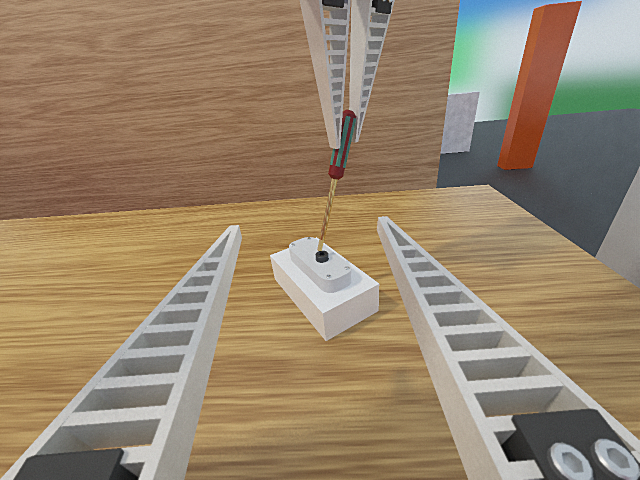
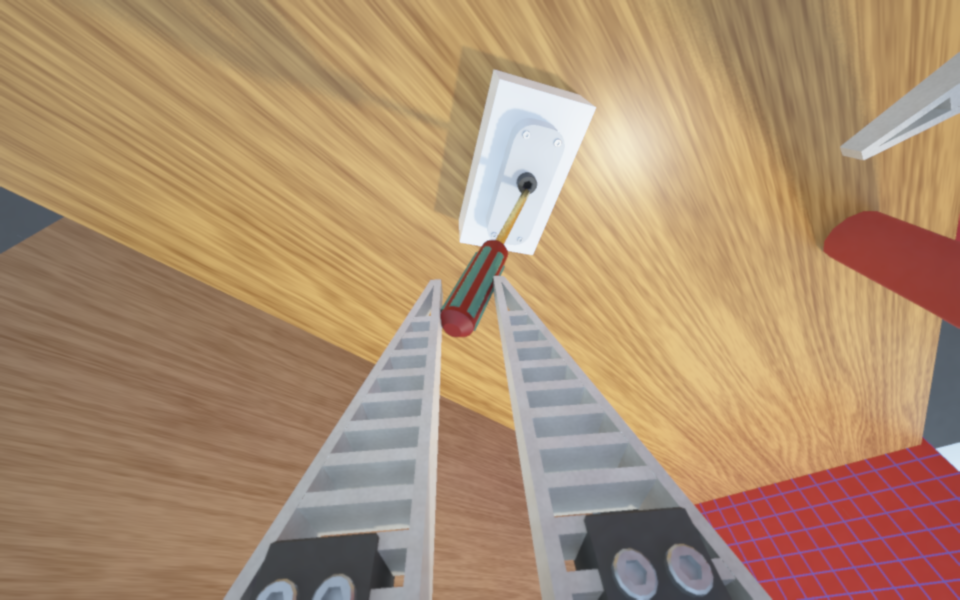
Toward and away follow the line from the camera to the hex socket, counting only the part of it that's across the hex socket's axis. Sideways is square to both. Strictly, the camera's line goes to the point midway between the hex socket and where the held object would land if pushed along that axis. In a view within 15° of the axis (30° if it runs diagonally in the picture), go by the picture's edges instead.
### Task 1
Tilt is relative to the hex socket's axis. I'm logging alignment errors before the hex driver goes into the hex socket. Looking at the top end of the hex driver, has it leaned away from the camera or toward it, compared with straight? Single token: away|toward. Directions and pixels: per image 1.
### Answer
away
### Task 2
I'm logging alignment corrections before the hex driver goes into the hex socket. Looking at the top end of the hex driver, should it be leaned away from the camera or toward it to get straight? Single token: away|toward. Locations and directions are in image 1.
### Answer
toward
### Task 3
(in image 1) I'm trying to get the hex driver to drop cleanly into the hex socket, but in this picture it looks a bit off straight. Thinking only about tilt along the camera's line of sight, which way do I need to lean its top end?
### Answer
Toward the camera
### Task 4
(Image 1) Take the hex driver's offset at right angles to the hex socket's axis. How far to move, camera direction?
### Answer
2.9 mm toward the camera.
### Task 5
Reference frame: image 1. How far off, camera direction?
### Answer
2.9 mm too far from the camera.
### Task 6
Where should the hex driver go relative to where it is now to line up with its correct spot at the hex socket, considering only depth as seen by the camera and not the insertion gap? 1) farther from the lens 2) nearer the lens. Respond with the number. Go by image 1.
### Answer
2
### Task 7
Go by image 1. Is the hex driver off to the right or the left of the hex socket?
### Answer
It's off to the left.
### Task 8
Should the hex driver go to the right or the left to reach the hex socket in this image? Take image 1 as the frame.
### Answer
The right
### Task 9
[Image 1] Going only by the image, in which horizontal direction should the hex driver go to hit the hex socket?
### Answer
Rightward
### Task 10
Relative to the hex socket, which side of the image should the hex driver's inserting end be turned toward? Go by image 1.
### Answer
Right
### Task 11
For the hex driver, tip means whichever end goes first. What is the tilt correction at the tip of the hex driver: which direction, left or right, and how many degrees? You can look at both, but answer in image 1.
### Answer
Right, 17°
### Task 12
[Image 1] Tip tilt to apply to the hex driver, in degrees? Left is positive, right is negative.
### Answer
-17°
